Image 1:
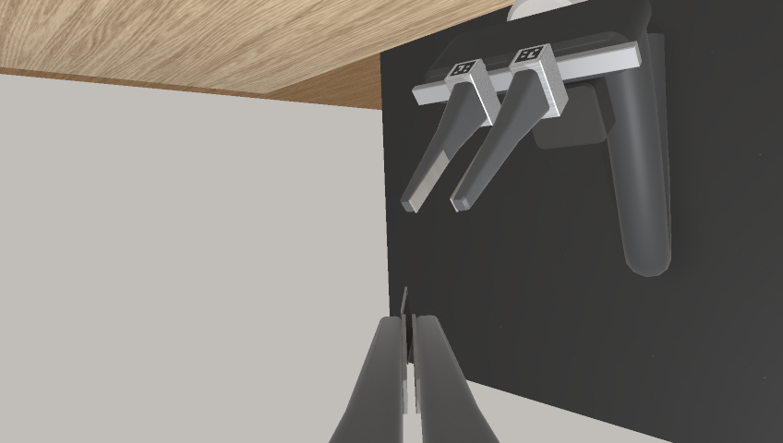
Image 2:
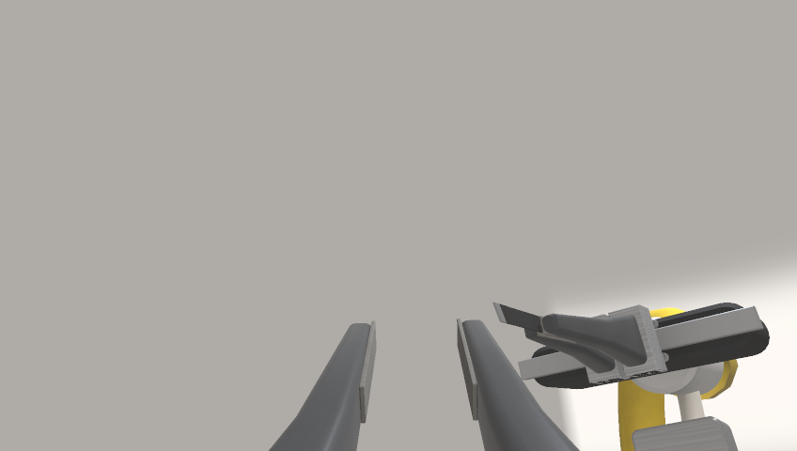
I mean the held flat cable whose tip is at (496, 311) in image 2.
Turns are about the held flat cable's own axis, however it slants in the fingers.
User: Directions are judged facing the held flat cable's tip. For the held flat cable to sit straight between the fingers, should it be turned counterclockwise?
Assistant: No
